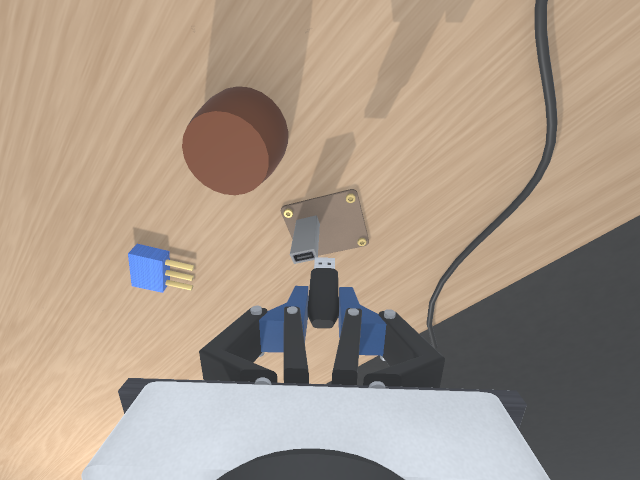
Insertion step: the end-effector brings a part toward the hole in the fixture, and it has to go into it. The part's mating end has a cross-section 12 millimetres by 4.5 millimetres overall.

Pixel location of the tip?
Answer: [324, 260]
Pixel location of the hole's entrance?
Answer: [303, 256]
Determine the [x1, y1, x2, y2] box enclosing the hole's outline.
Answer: [293, 251, 314, 261]
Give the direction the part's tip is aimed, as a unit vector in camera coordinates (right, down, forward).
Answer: [0.03, -0.57, 0.82]
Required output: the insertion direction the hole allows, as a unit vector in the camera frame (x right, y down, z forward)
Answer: [0.03, -0.57, 0.82]
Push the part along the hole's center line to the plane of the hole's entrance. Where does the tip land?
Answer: [325, 251]
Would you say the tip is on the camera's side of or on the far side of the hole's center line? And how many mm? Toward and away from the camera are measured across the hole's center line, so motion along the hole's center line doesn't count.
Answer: Camera's side, 5 mm
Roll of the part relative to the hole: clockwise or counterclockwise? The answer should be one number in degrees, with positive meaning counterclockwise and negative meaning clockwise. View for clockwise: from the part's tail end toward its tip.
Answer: -17
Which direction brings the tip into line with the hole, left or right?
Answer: Left
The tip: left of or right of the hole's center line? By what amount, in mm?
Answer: Right, 13 mm
